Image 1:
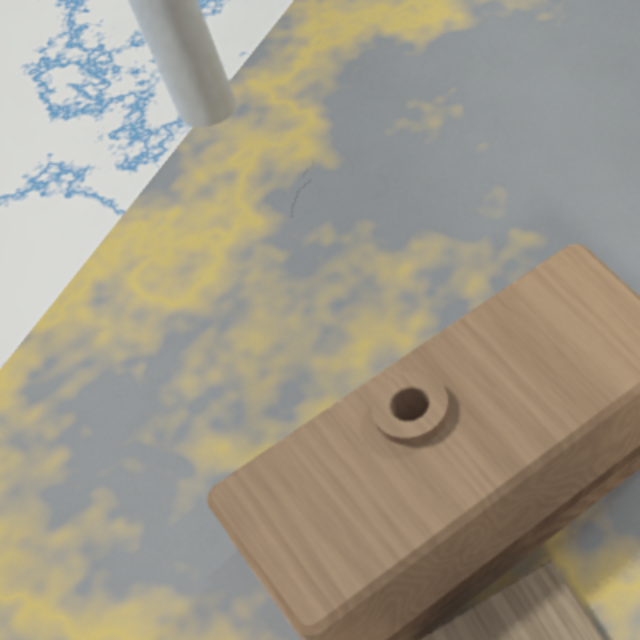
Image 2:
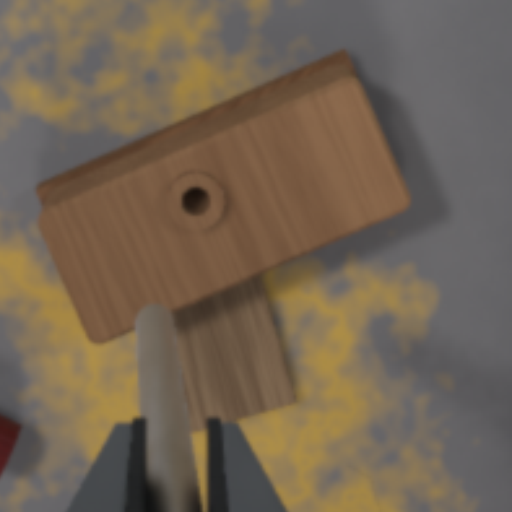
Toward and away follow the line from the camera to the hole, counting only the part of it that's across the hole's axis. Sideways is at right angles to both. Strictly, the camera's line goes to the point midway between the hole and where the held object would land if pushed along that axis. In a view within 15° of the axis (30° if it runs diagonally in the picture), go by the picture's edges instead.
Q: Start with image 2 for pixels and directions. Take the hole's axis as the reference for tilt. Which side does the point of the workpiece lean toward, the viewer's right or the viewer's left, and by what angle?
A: The viewer's left, 3°
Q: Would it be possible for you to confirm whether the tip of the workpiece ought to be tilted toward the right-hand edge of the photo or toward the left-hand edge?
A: It ought to be tilted toward the right-hand edge.
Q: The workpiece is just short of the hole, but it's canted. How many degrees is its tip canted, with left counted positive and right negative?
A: +3°
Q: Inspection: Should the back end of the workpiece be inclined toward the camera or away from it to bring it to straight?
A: The back end should be inclined 4° away from the camera.
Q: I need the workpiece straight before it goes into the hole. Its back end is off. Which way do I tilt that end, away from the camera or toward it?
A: Away from the camera.
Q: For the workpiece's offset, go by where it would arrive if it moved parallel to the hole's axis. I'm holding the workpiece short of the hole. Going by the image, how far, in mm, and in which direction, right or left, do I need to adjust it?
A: 9.6 mm, right
